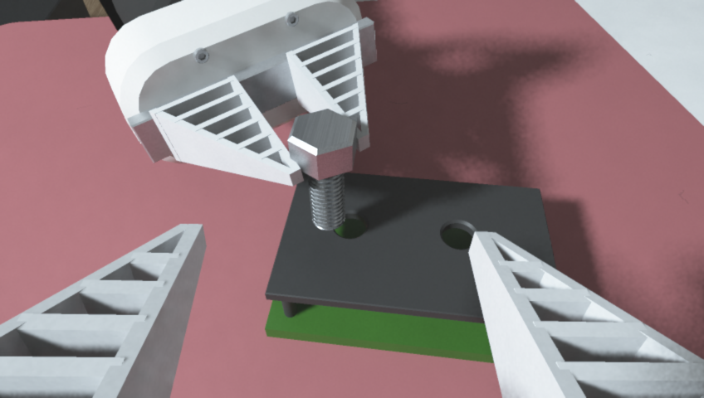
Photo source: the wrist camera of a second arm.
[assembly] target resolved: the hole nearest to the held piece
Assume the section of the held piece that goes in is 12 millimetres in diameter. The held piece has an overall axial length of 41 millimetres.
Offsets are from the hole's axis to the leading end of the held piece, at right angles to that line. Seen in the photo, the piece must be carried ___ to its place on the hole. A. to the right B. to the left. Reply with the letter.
A
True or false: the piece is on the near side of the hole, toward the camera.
True
